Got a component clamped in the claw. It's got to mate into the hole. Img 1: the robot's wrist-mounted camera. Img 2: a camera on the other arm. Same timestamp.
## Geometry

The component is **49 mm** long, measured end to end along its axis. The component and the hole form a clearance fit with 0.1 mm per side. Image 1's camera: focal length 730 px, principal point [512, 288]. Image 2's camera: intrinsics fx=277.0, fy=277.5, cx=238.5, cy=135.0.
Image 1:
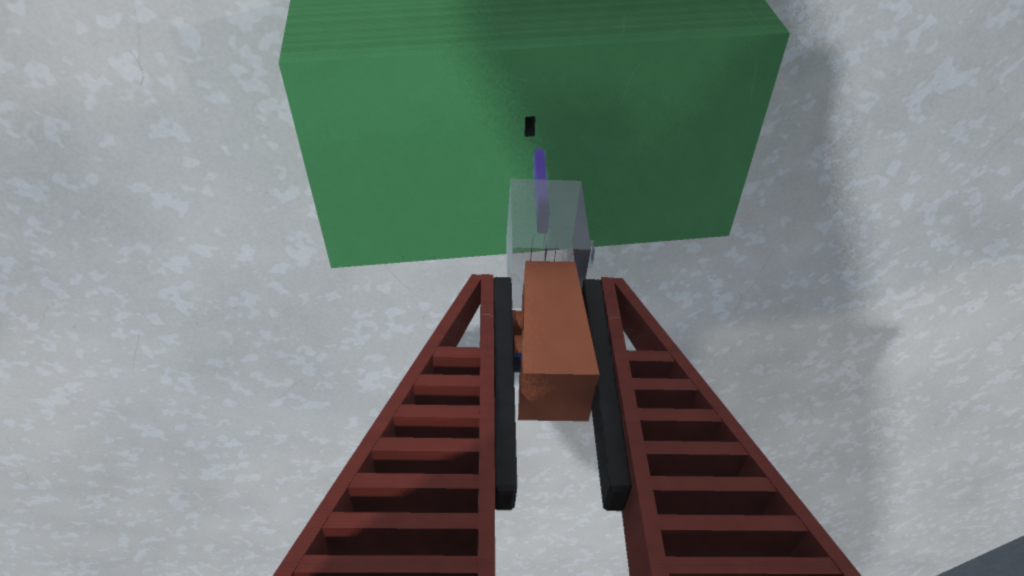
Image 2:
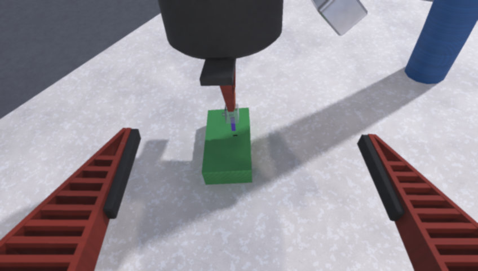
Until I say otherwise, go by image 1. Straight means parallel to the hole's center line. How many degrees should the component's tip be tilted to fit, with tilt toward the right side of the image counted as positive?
-5°

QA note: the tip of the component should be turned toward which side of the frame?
Left

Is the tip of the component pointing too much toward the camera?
No

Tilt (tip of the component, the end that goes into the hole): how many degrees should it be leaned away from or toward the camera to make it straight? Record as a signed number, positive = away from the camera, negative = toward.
-3°

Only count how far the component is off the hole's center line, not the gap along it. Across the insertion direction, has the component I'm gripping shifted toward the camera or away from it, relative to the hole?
It has shifted away from the camera.
